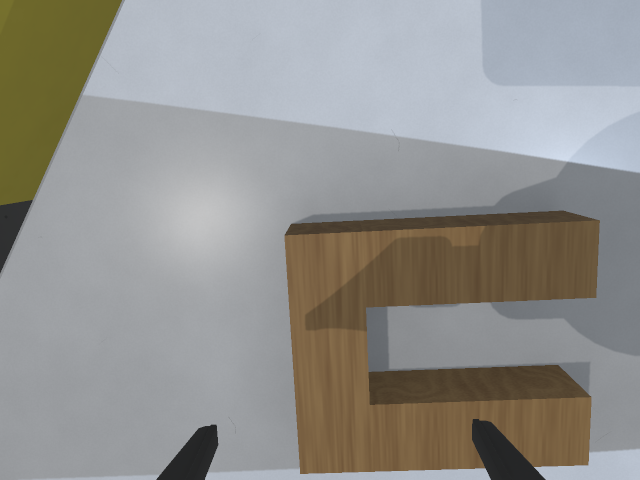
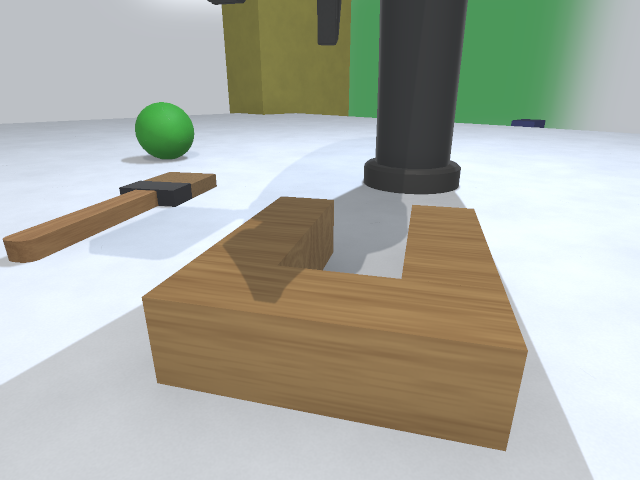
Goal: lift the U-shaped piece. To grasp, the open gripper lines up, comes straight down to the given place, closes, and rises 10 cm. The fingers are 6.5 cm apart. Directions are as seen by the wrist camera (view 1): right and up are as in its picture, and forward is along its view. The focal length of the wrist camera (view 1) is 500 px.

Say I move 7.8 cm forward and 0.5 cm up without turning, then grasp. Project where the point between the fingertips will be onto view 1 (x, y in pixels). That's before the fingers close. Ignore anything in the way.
[334, 346]

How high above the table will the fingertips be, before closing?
2.1 cm

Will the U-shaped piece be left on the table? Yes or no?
No

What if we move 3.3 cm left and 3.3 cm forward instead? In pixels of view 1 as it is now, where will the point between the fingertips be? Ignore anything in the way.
[236, 392]

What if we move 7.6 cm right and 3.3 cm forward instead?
[576, 392]

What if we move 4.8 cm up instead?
[345, 244]

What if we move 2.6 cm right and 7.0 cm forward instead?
[400, 364]

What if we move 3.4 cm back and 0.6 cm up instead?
[352, 469]

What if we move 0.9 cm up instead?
[343, 396]

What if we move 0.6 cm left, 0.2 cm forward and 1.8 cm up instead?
[321, 360]

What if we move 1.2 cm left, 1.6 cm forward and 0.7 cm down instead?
[299, 432]
